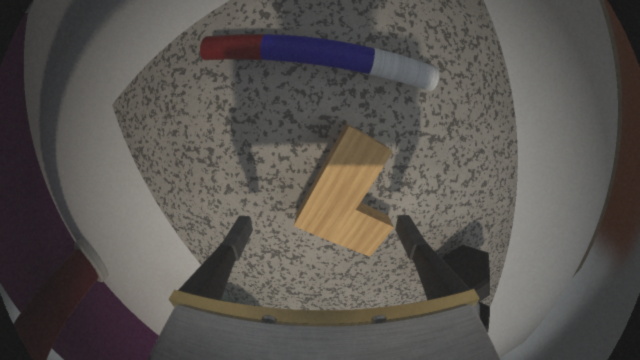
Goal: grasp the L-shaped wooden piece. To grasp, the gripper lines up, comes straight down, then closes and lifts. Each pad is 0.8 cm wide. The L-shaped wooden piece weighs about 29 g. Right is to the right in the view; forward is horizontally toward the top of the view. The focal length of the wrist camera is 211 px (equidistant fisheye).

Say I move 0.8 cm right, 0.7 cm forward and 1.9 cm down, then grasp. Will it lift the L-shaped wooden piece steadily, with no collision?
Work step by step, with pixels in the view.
Open fingertips: (269, 199) and (400, 198)
Their height above the table: 0.7 cm
Way in: clear.
The fingers overlap it by 0.9 cm from their tips.
Width at the pads: 3.7 cm
Once gripped, the pads press on it about 25° from head-on.
Weight: about 29 g
Center of mass: (347, 200), 0.9 cm horizontally from the middle of where it's gripped
The pads can hold that.
Answer: Yes.
